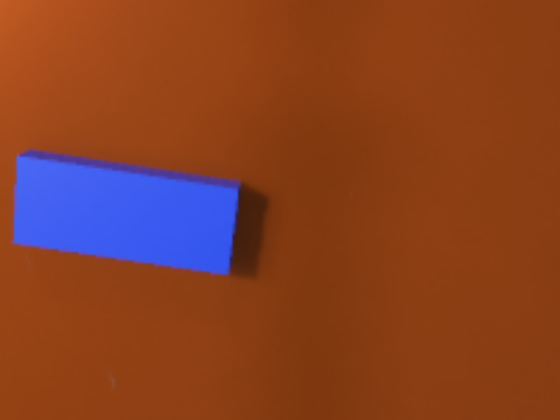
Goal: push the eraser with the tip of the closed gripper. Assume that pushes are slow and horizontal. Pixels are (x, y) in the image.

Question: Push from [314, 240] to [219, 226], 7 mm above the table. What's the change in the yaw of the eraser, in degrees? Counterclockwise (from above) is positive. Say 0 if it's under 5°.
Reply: 0
